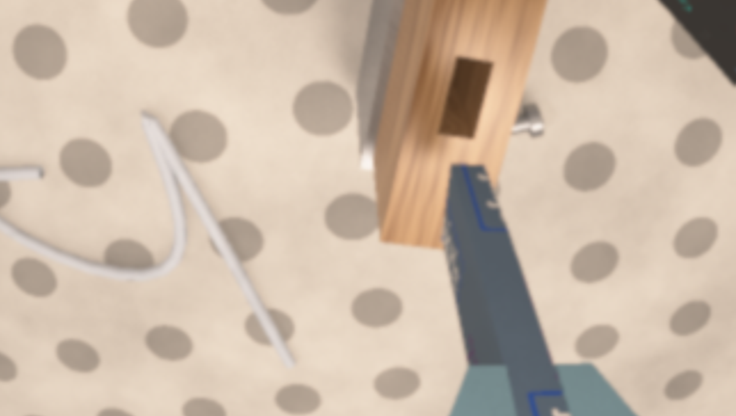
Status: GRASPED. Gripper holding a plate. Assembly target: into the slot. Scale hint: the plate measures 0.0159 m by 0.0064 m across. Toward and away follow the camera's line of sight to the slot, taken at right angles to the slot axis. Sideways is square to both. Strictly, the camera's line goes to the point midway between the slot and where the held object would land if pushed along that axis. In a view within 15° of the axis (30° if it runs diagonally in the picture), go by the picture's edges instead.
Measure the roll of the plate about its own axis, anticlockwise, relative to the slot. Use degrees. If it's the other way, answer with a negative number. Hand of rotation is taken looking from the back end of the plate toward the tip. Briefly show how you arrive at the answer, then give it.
Across its tip, its midline runs from (445, 201) to (479, 201)
Matched to the slot, that would run from (446, 199) to (479, 203)
So it's rolled about 8° anticlockwise
=> +8

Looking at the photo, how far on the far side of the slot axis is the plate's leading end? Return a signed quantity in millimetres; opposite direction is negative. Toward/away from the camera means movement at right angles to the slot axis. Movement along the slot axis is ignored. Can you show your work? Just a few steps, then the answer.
Tip at (462, 201), slot at (465, 98)
Gap along the axis ≈ 19.6 mm
Pushed straight in, it lands at (448, 151)
Its miss has a component of 44.8 px further from the camera
Scale that way ≈ 4.35 px/mm
Offset = 44.8 / 4.35 = 10.3 mm
=> +10.3

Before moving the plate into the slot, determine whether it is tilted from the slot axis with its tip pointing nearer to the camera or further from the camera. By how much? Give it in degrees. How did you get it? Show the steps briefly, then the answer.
Tip at (462, 201)
30 mm back along its center line: (490, 303)
If it were straight, that would be at (491, 305)
The difference has a component of 1.1 px nearer to the camera
At about 4.92 px/mm, that's 1.1 / 4.92 = 0.2 mm
Its back end leans asin(0.2 / 30) = 0° that way
=> 0 degrees

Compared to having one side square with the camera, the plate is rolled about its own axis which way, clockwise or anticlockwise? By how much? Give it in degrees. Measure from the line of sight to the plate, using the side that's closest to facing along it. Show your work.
Across its tip, its midline runs from (445, 201) to (479, 201)
Square to the camera, that would run from (446, 206) to (479, 196)
So it's rolled about 20° clockwise
=> clockwise, 20 degrees

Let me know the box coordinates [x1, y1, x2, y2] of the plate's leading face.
[441, 163, 484, 237]

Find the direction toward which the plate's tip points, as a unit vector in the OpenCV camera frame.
[0.02, -0.48, 0.88]

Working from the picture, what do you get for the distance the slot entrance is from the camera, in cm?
15.0 cm
